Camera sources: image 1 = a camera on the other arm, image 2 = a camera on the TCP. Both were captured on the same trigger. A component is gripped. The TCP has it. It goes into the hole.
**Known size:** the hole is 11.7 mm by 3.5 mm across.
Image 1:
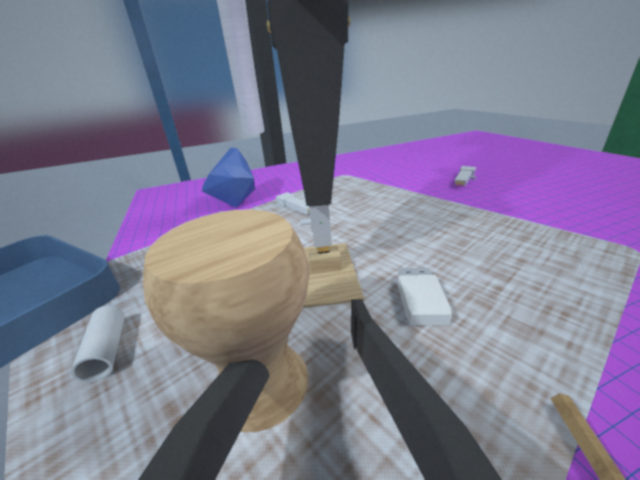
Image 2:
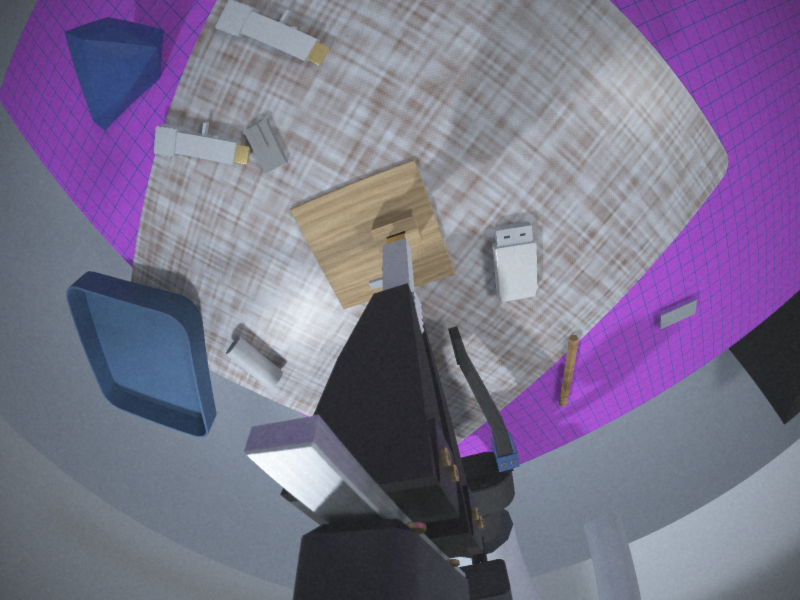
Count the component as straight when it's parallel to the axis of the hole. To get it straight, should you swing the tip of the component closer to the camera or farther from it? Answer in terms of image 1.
closer
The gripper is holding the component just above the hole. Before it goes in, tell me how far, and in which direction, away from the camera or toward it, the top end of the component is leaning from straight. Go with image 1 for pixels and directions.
14 degrees, toward the camera
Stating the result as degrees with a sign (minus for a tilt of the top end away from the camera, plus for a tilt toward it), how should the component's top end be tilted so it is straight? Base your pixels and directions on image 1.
-14°
